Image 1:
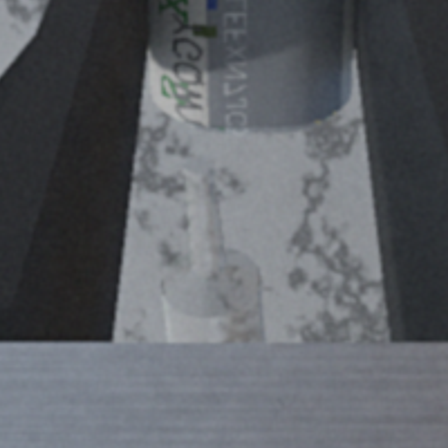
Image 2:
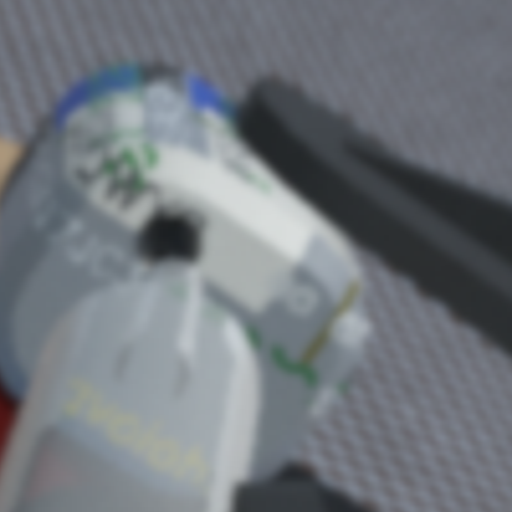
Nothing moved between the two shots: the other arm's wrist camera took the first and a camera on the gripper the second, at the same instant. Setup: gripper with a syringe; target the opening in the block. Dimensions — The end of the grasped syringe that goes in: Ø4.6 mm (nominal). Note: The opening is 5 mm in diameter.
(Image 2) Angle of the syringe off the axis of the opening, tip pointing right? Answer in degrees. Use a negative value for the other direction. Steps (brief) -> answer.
Tip at (174, 286)
30 mm back along its center line: (133, 446)
If it were straight, that would be at (190, 449)
The difference has a component of 57.1 px left
At about 17.33 px/mm, that's 57.1 / 17.33 = 3.3 mm
Its back end leans asin(3.3 / 30) = 6° that way, so its tip points right
Answer: 6
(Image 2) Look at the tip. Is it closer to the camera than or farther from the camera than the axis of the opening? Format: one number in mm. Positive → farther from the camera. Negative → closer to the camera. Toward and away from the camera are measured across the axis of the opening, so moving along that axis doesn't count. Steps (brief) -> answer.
Image 2: tip at (174, 286), opening at (168, 244)
Image 1: tip at (199, 164), opening at (208, 64)
Let g be the gap along the axis, d the offset away from image 2's camera, and s the offset to the right in image 2
s ≈ 0.1 mm
In image 2 it looks 2.8 mm out along the axis: 0.3 g + 0.95 d = 2.8
In image 1 it looks 12.8 mm out along the axis: 0.88 g + 0.33 d + 0.35 s = 12.8
Solving: g = 15.2 mm, d = -1.9 mm
Answer: -1.9
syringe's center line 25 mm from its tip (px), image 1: (213, 308)
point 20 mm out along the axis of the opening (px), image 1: (210, 201)
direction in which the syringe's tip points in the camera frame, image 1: [-0.06, -0.88, -0.47]
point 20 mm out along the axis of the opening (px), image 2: (177, 335)
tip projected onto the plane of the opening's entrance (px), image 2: (167, 219)
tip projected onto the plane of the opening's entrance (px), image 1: (197, 60)
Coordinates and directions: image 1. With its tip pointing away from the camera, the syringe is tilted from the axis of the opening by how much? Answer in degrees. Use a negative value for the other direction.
-5
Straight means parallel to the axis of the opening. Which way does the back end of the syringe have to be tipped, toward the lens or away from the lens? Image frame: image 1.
Toward the lens
